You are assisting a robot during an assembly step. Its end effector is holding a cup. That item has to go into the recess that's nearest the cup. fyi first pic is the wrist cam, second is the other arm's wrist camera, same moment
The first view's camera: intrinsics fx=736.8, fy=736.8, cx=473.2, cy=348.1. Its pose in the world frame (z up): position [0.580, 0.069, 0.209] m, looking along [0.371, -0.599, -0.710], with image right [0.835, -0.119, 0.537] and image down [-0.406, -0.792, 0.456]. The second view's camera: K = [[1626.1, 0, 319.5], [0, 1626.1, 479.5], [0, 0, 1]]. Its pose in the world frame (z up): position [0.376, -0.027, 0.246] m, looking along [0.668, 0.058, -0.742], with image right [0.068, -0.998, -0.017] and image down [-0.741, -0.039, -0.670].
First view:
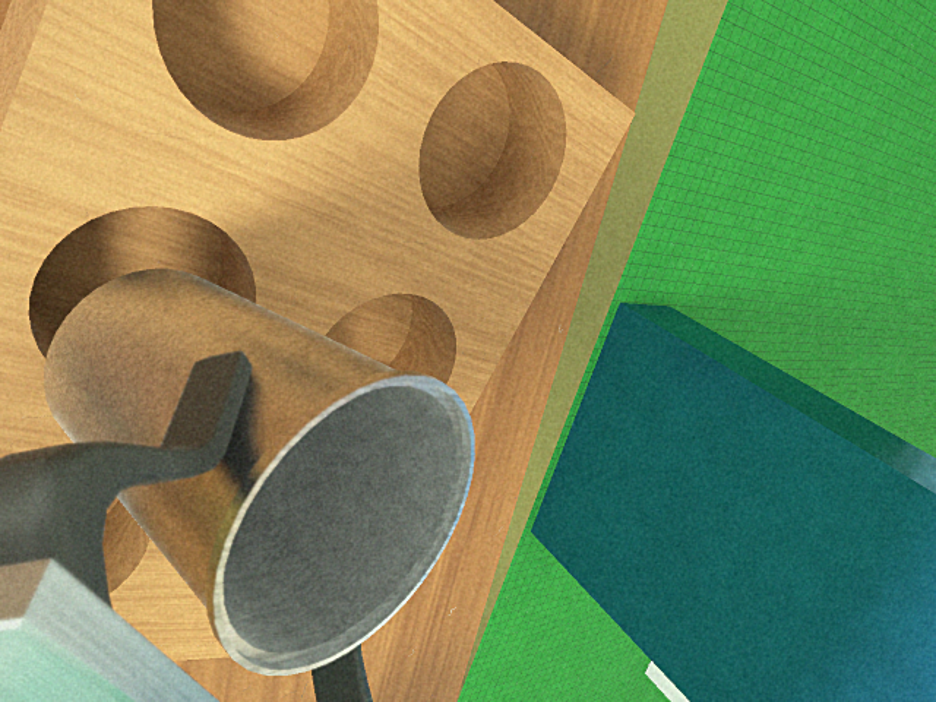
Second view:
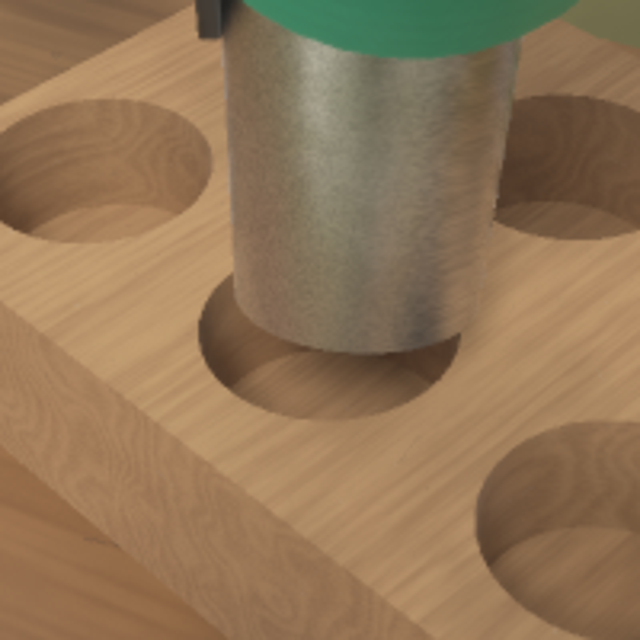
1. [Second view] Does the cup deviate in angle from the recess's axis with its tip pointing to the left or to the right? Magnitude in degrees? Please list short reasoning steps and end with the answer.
Tip at (357, 294)
30 mm back along its center line: (366, 121)
If it were straight, that would be at (357, 145)
The difference has a component of 10.3 px to the right
At about 6.51 px/mm, that's 10.3 / 6.51 = 1.6 mm
Its rear end leans asin(1.6 / 30) = 3° that way, so its tip points to the left
Answer: 3° left
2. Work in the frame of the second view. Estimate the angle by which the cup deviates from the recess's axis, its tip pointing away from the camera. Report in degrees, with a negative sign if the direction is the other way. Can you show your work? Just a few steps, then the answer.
If it were straight, the cup would be seen about 49° from end-on
It's seen about 63° from end-on
Its rear end leans 63 - 49 = 14° further from the camera, so its tip points nearer to the camera
Answer: -14
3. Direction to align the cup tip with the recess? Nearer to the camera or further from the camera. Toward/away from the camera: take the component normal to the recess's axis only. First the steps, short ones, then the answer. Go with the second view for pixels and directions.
The second view: tip at (357, 294), recess at (329, 326)
The first view: tip at (150, 362), recess at (151, 308)
Let g be the gap along the axis, d the offset away from the second view's camera, and s the offset to the right in the second view
s ≈ 4.8 mm
In the second view it looks 5.3 mm out along the axis: 0.74 g + 0.68 d - 0.01 s = 5.3
In the first view it looks -5.3 mm across the axis (right is positive): 1.0 d + 0.01 s = -5.3
Solving: g = 12.1 mm, d = -5.3 mm
Answer: further
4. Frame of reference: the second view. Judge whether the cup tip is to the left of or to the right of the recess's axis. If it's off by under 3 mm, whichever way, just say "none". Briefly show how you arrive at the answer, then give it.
Tip at (357, 294), recess at (329, 326)
Gap along the axis ≈ 12.1 mm
Pushed straight in, it lands at (357, 347)
Its miss has a component of 27.6 px to the right
Scale that way ≈ 5.81 px/mm
Offset = 27.6 / 5.81 = 4.8 mm
Answer: right
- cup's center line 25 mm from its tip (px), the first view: (215, 413)
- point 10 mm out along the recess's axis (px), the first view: (162, 328)
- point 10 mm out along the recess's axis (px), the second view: (328, 282)
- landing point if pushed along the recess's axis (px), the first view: (137, 336)
